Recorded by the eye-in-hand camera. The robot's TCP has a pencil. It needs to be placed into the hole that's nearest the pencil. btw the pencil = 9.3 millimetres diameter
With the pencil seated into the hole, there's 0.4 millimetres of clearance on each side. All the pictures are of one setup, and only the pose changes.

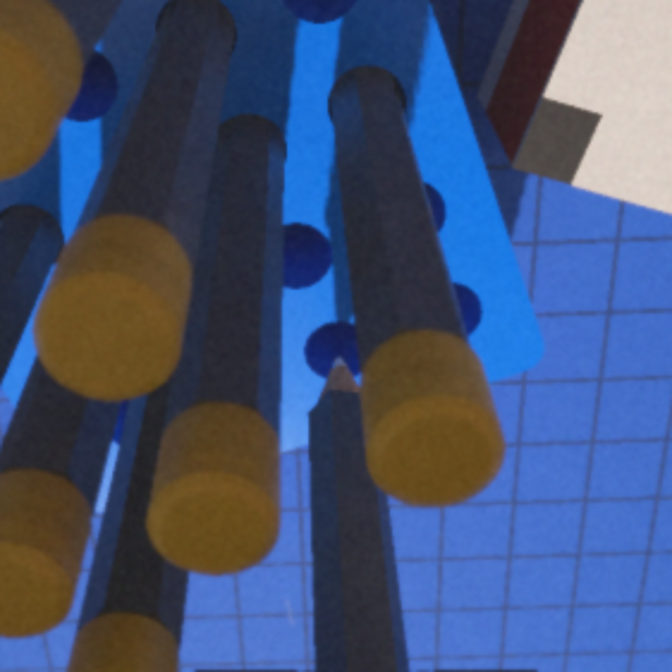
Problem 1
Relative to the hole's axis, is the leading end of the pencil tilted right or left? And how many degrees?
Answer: 0°
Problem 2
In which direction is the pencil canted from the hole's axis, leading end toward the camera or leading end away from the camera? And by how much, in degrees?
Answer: 0°
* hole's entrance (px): [338, 351]

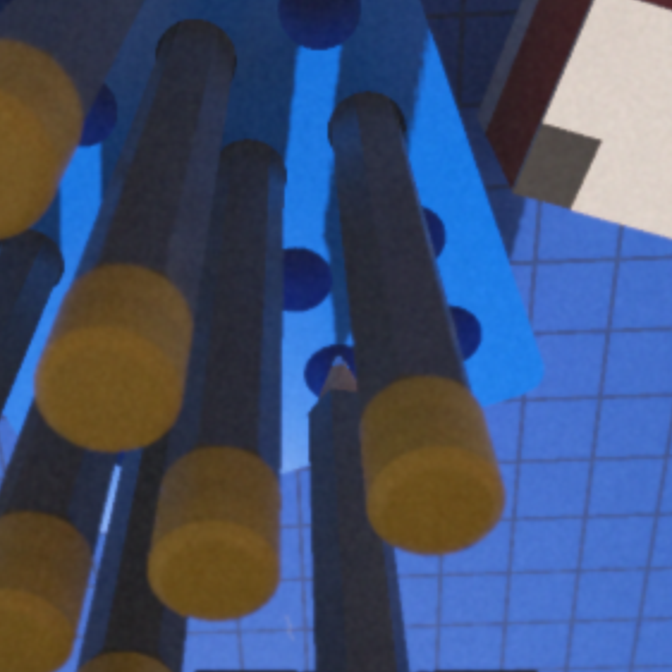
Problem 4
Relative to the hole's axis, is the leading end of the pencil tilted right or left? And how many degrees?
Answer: 0°
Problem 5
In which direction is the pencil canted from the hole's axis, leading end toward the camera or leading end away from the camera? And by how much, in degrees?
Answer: 0°
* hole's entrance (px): [338, 374]

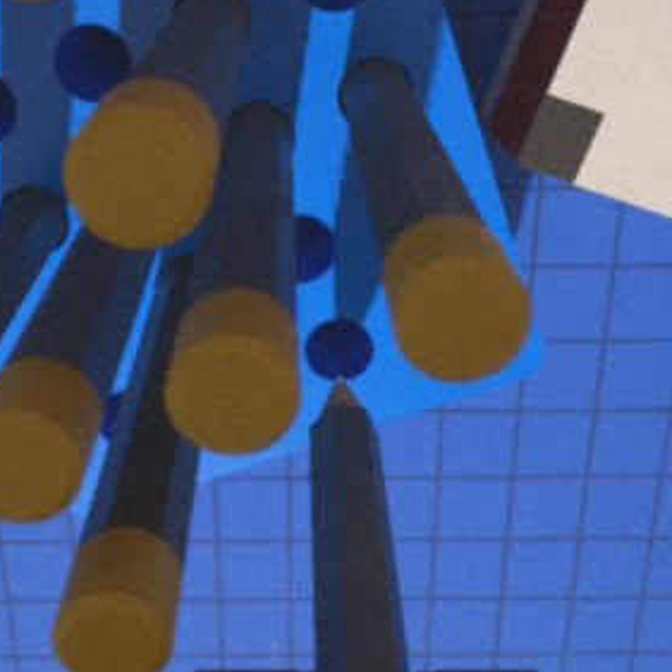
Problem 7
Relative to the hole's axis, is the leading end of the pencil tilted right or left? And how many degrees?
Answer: right, 1°
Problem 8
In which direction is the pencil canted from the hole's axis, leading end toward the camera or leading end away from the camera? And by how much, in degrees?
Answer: toward, 3°
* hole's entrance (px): [339, 350]

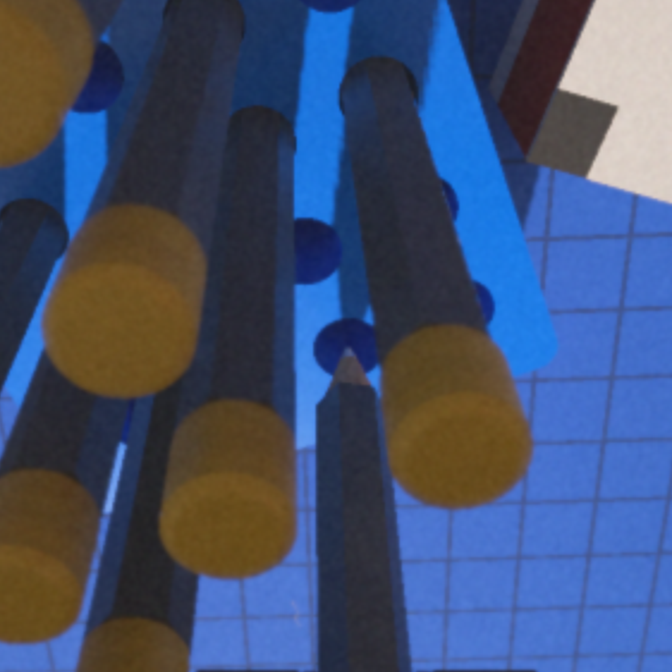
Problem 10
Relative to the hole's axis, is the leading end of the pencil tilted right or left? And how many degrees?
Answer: right, 1°
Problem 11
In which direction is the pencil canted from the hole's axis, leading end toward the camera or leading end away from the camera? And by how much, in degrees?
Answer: toward, 1°
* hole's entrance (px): [348, 348]

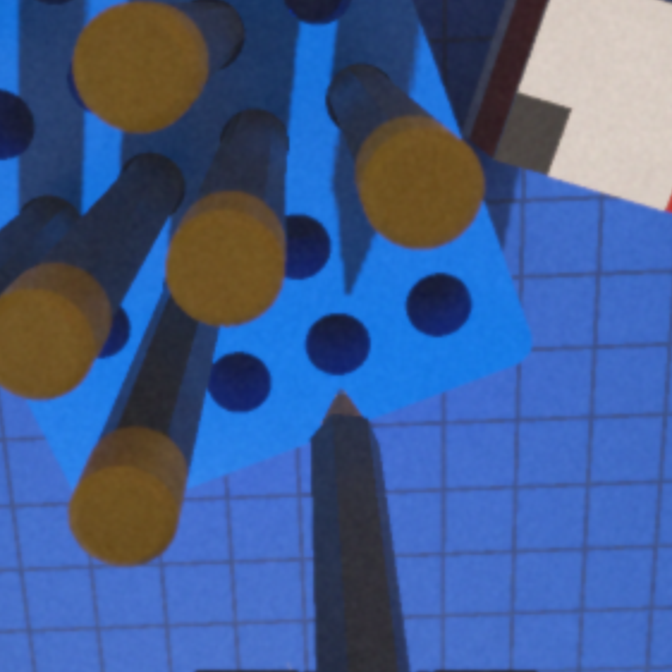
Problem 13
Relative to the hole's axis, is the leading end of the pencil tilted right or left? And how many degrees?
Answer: right, 1°
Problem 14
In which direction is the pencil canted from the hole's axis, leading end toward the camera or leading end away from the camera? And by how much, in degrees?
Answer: toward, 7°
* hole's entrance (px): [337, 344]

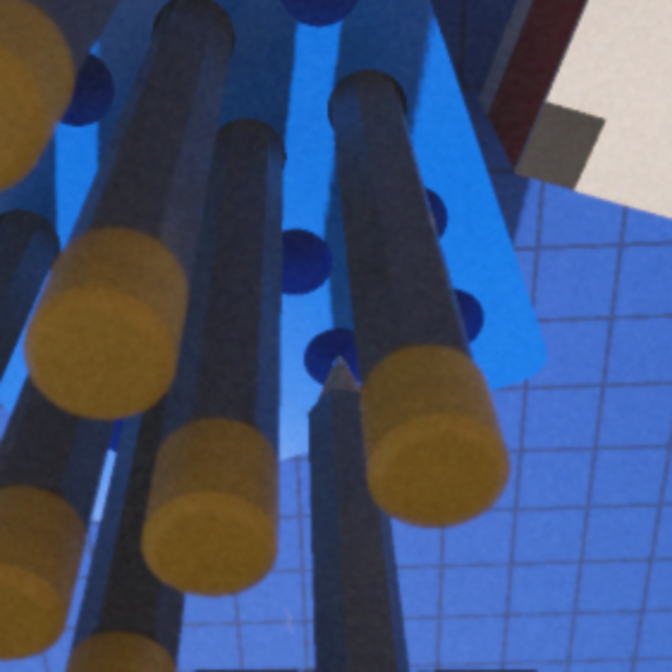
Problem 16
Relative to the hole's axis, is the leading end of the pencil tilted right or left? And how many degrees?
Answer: 0°
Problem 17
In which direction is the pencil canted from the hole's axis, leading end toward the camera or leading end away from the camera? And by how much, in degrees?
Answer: 0°
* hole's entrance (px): [338, 358]

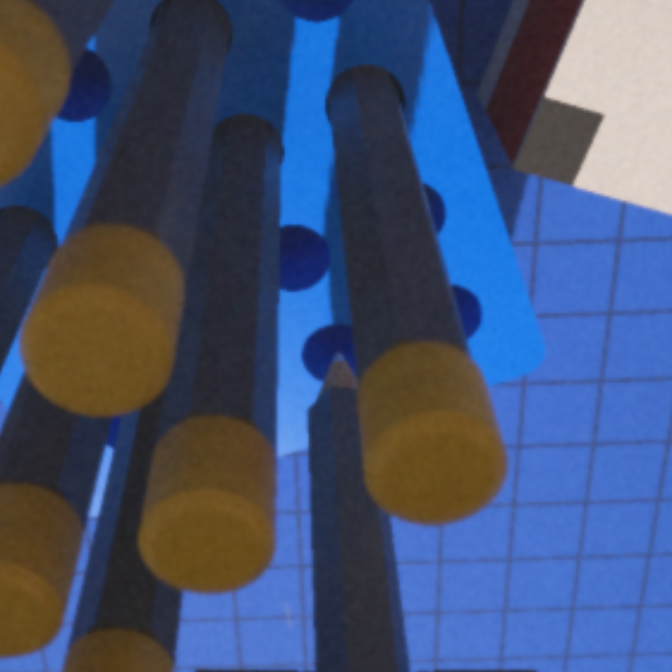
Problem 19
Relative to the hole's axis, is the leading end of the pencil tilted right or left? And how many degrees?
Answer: 0°
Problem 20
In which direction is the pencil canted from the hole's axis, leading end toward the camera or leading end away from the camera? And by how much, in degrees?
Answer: 0°
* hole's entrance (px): [336, 354]

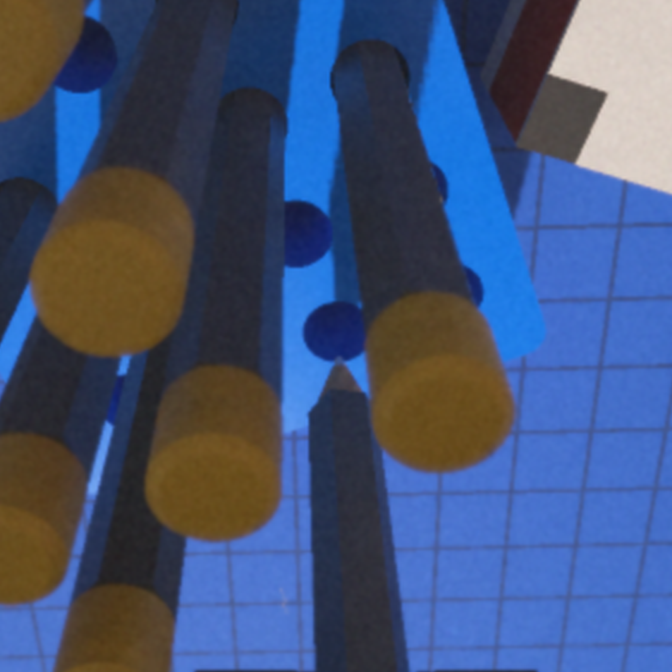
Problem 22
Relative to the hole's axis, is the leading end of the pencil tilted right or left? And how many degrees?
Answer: 0°
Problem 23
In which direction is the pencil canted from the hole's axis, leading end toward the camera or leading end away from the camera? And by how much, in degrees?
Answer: 0°
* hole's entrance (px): [337, 332]
